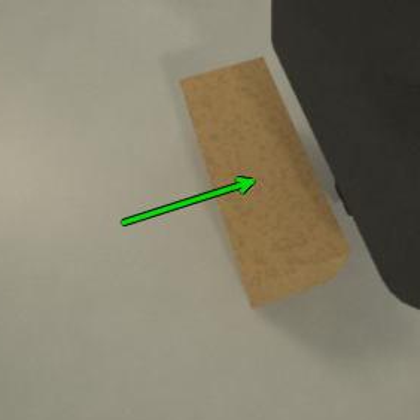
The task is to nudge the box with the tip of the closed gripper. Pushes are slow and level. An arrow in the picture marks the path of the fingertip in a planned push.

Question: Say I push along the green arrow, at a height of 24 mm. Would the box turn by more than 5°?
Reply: No.
